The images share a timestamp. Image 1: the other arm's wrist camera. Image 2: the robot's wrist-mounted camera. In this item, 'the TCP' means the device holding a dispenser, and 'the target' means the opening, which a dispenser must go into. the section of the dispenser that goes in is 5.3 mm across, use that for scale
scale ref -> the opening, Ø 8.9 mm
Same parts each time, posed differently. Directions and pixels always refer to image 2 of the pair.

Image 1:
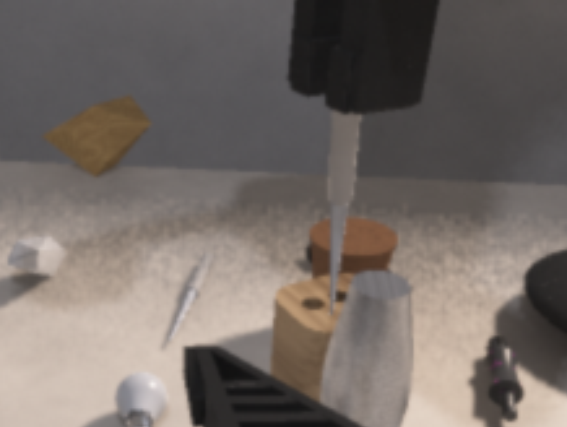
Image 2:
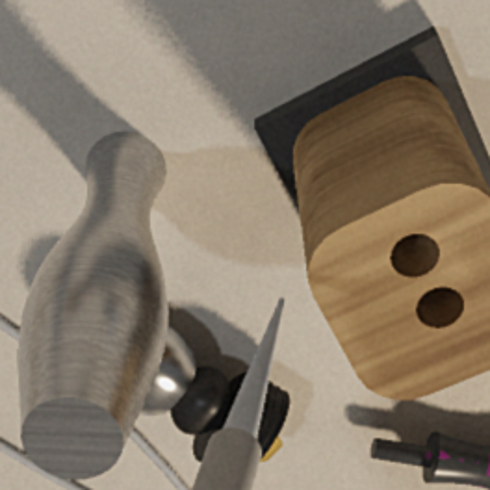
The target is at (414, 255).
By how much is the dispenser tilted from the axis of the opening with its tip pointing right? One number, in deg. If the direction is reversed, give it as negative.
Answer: 9

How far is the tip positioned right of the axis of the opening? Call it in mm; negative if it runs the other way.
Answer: -24.5

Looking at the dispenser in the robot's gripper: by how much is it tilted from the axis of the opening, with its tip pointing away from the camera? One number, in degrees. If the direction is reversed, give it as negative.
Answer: 6
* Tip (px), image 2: (282, 300)
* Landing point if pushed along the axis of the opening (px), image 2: (279, 271)
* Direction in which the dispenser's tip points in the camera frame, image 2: [0.23, -0.51, 0.83]

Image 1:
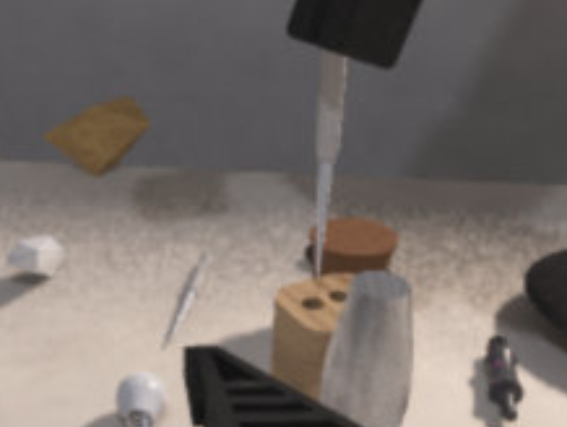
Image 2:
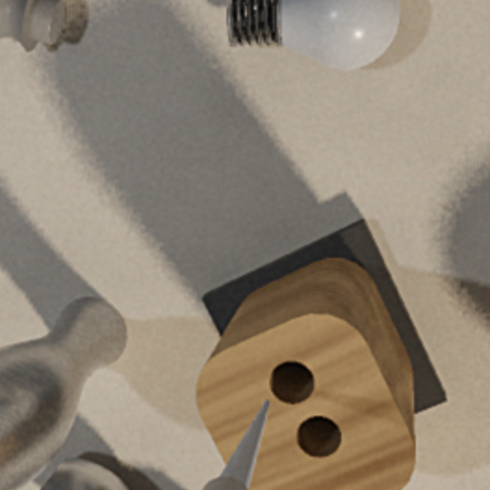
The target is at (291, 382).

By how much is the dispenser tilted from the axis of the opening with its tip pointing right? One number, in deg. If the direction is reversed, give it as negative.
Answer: 1

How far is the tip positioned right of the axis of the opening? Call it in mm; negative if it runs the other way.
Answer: -3.2

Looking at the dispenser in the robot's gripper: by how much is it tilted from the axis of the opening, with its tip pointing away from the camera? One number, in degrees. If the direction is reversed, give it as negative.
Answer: 1
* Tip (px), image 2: (267, 402)
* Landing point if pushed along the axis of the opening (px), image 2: (274, 381)
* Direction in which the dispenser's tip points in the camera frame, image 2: [0.21, -0.29, 0.93]
